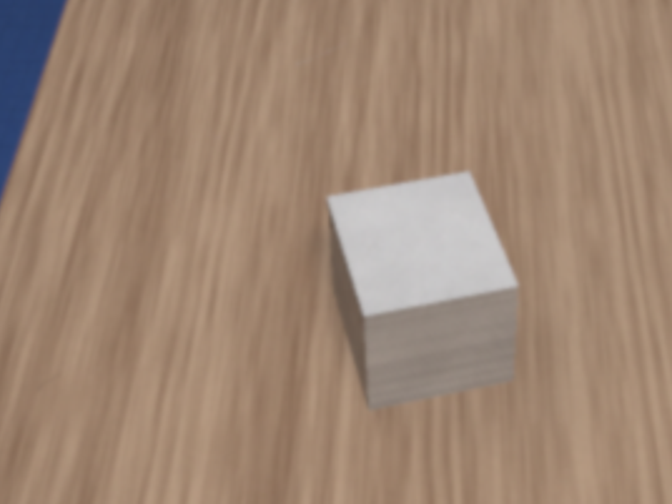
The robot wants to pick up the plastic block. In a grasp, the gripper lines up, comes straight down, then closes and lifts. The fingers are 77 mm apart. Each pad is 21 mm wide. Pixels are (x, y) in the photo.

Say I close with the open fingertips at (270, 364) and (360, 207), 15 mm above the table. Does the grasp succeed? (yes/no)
no
